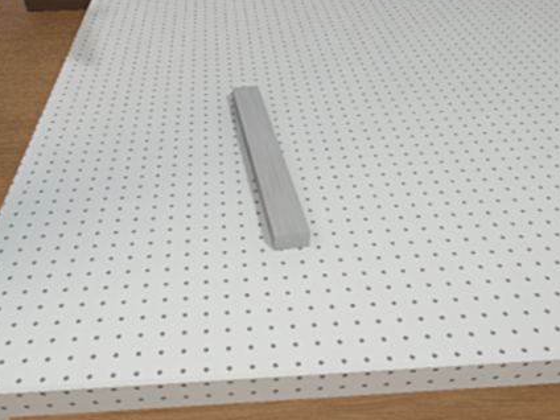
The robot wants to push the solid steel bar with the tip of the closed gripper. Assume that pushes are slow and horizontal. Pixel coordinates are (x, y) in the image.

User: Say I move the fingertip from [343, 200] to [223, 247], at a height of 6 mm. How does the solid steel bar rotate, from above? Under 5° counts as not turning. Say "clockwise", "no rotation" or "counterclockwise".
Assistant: clockwise
